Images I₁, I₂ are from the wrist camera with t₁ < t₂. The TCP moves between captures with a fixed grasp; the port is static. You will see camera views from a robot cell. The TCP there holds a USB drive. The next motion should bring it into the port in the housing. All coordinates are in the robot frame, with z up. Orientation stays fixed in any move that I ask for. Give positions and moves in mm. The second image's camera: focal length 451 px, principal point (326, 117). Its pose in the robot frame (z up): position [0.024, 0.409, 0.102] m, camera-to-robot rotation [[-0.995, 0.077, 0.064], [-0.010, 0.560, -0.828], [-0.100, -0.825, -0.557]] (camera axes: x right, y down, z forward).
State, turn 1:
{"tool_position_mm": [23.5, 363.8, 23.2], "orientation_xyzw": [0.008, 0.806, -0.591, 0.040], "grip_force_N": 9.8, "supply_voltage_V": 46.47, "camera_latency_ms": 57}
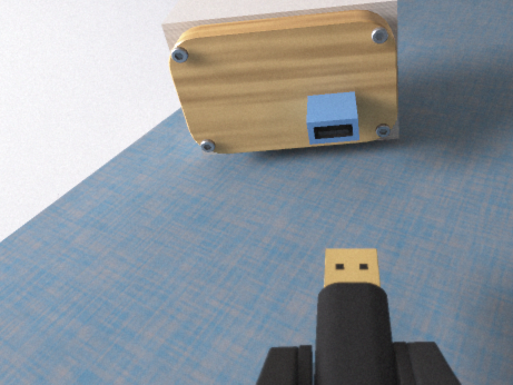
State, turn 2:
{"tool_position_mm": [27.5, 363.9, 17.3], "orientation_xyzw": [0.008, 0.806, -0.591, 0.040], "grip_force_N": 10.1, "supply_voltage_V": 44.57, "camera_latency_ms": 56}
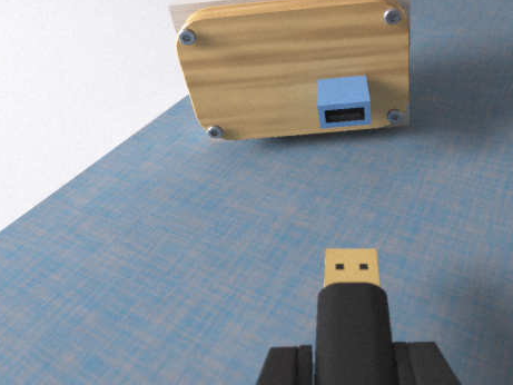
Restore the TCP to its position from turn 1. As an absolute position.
[23.5, 363.8, 23.2]

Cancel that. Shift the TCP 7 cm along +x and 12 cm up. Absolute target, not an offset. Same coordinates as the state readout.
[97.5, 363.9, 137.3]
